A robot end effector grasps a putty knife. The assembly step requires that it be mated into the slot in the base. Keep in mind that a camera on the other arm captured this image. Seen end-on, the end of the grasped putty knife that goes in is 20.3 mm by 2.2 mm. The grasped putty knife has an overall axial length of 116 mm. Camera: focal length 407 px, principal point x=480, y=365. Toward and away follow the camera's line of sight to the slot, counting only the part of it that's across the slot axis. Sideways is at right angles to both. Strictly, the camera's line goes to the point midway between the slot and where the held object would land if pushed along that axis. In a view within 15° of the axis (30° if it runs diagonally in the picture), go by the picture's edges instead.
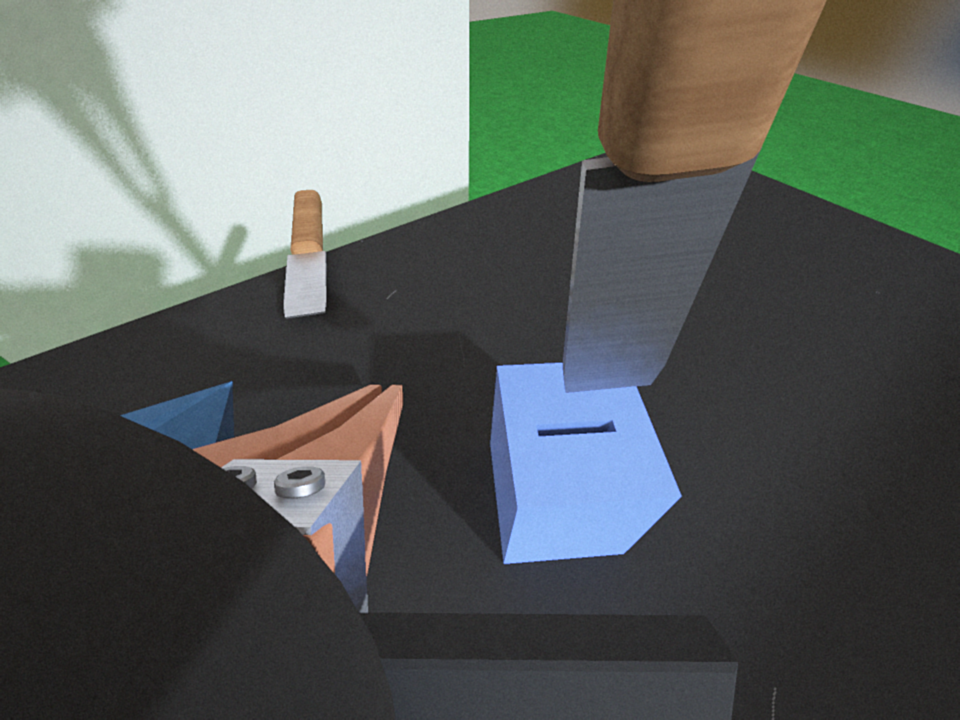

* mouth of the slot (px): x=576, y=428
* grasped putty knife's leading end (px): x=607, y=386
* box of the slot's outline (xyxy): [536, 420, 616, 436]
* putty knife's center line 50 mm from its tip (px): x=666, y=165
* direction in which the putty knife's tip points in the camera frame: [0.11, 0.58, 0.81]
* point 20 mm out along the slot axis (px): x=593, y=384
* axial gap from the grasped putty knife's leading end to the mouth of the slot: 26 mm
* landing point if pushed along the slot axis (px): x=581, y=445
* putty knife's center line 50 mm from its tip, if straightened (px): x=710, y=149
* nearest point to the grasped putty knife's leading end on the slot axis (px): x=599, y=368

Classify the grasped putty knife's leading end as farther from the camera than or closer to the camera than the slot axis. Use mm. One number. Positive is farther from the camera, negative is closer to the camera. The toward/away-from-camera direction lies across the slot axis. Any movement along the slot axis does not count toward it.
-4

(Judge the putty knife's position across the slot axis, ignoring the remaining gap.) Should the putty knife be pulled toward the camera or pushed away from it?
pushed

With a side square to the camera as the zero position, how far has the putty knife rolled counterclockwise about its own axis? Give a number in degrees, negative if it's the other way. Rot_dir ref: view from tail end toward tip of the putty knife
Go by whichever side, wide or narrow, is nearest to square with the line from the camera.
+25

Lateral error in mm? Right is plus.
3 mm

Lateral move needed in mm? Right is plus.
-3 mm

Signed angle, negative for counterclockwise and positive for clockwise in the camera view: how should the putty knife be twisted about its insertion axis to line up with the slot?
-2°

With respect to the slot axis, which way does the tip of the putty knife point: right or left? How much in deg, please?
right, 5 deg

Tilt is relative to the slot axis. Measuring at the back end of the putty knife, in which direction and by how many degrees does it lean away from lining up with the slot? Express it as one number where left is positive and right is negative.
+5°

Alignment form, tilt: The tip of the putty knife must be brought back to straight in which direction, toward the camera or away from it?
The tip must be brought back 7° toward the camera.
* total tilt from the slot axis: 9 deg
